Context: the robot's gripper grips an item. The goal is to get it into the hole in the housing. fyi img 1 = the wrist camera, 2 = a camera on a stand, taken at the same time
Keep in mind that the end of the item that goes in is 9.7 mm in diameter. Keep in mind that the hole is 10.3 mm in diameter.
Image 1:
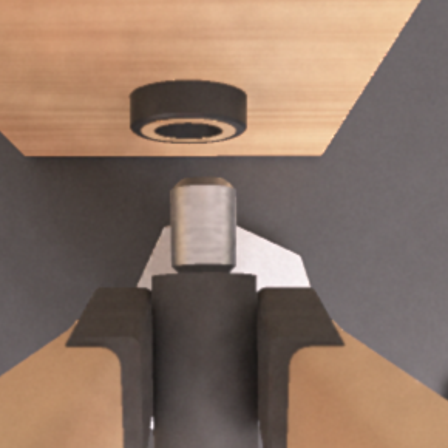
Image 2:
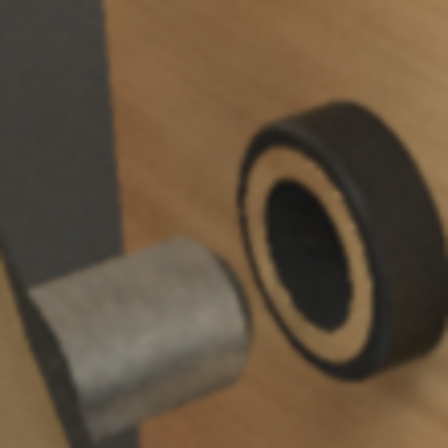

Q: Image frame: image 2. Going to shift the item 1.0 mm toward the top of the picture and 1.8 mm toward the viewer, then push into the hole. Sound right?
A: Not yet. That move goes the wrong way. Shift the item 1.0 mm toward the top of the picture and 1.8 mm away from the viewer. Then push it straight in.

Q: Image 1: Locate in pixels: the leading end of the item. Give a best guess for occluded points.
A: [202, 181]

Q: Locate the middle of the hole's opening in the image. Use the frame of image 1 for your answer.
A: [188, 131]

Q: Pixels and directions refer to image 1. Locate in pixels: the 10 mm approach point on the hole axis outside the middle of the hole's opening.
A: [188, 199]

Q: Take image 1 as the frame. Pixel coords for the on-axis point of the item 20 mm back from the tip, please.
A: [204, 316]

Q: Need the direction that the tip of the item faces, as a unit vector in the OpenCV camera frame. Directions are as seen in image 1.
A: [-0.01, -1.00, -0.04]

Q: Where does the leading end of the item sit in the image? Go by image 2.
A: [223, 304]

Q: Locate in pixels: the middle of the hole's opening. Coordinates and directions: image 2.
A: [308, 254]

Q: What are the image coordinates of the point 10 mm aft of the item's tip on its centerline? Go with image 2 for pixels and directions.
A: [76, 360]

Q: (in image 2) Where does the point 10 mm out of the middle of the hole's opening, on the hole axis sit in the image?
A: [166, 306]

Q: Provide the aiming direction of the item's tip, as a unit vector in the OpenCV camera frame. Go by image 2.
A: [0.71, -0.26, 0.65]

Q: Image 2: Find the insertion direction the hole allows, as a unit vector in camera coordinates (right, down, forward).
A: [0.72, -0.25, 0.65]

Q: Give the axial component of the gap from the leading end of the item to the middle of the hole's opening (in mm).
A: 7.3 mm

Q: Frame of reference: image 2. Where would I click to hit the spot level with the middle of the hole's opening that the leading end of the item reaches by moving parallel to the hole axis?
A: [326, 265]

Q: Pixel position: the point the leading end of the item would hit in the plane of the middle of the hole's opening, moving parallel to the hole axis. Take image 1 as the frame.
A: [202, 130]

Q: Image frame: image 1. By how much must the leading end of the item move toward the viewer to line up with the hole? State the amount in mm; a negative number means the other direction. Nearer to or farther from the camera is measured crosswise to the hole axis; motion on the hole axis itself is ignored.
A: -0.1
